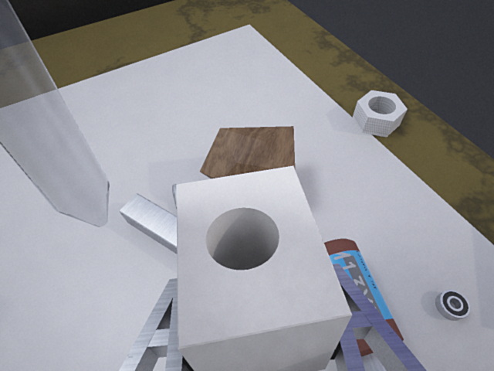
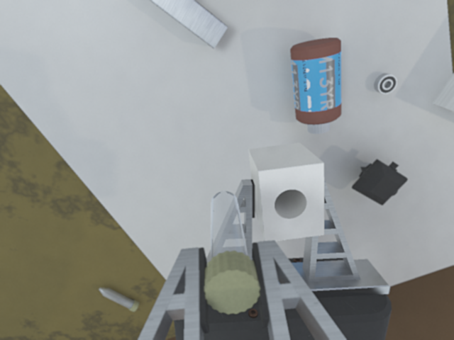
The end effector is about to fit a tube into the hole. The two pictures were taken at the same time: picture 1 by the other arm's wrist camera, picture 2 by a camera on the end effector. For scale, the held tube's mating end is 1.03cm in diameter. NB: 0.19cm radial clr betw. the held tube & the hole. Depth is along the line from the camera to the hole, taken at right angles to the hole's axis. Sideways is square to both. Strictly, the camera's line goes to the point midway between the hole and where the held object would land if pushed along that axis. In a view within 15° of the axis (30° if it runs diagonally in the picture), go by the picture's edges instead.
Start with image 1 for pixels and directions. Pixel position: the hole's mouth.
(242, 236)
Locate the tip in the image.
(101, 221)
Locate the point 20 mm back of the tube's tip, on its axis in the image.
(49, 146)
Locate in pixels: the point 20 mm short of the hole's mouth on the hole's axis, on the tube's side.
(232, 157)
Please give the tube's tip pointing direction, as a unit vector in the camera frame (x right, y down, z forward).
[0.06, 0.68, 0.73]
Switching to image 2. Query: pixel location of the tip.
(223, 193)
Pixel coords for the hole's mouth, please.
(290, 204)
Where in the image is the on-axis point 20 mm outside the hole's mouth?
(304, 229)
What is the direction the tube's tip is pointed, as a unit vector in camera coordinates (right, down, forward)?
[-0.05, -0.33, 0.94]
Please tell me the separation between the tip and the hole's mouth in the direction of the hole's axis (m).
0.0002
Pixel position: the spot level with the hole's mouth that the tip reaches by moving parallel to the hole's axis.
(223, 193)
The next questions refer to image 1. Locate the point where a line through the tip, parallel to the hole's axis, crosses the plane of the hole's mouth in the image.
(101, 222)
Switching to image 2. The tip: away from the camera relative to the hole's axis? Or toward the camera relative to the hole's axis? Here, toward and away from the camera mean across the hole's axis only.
Toward
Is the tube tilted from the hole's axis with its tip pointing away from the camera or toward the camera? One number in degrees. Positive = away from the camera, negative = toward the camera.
0
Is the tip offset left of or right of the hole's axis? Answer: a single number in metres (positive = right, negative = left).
-0.0251
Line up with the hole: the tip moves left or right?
Right
